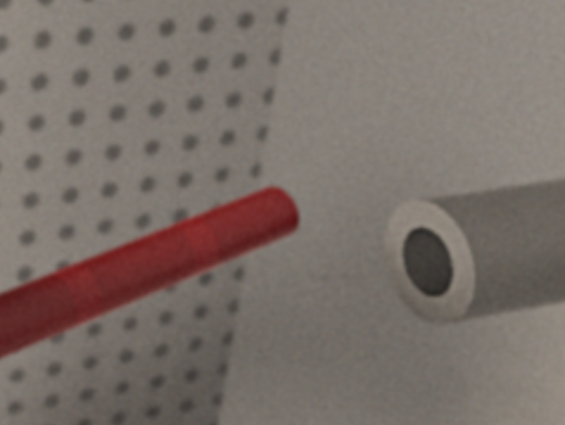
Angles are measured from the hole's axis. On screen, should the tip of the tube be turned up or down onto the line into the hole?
down
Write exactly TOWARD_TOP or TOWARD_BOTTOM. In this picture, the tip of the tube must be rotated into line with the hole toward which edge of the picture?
TOWARD_BOTTOM
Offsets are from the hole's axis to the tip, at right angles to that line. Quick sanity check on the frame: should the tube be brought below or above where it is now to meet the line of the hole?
Below
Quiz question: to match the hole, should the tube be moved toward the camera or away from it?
Toward it
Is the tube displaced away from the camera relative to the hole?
Yes
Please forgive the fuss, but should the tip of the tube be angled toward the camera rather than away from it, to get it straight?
Yes
